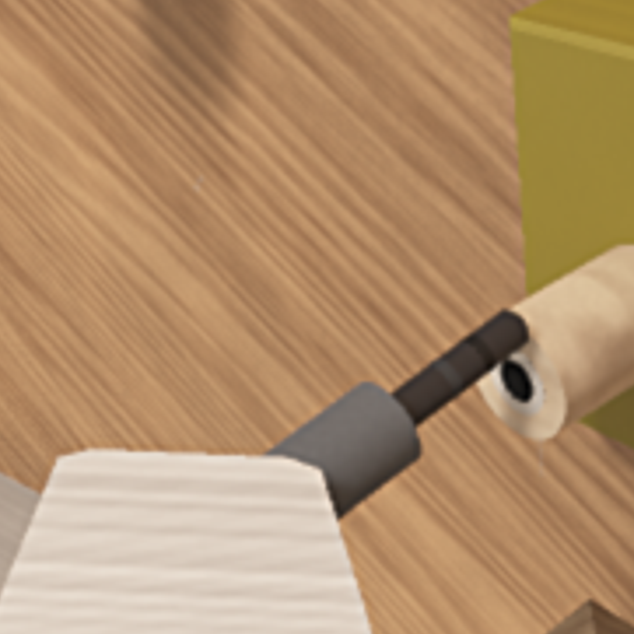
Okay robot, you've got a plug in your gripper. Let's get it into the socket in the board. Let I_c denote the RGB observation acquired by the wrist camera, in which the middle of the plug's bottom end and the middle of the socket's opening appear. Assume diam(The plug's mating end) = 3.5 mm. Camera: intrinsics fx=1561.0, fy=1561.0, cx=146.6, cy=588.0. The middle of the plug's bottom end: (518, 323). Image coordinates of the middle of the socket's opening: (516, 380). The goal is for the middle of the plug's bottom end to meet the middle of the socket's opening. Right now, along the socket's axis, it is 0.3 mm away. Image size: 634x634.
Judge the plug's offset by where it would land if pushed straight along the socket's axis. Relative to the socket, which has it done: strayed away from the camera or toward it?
toward

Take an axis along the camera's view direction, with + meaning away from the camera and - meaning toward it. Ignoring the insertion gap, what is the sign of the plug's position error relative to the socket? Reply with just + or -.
-

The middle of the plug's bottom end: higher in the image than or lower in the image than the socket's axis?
higher

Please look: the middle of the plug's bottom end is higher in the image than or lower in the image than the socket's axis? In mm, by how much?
4.0 mm higher

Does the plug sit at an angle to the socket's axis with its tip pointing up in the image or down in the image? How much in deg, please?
5.7 degrees up

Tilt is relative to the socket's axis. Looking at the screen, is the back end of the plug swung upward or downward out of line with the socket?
downward

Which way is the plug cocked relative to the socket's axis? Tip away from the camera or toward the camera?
toward

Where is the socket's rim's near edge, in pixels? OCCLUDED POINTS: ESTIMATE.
(529, 373)

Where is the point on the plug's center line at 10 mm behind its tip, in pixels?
(426, 393)

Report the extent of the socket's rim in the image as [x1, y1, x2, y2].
[499, 359, 534, 402]

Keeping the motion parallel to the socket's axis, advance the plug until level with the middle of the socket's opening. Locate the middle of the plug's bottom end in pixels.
(521, 322)

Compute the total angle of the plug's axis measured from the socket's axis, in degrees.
8.8
